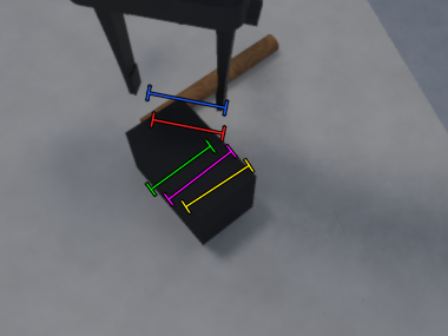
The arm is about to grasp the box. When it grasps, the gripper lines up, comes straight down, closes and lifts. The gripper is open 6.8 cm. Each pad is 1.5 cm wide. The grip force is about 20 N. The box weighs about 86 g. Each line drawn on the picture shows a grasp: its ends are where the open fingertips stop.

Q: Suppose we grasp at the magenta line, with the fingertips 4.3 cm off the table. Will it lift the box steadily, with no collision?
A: Yes
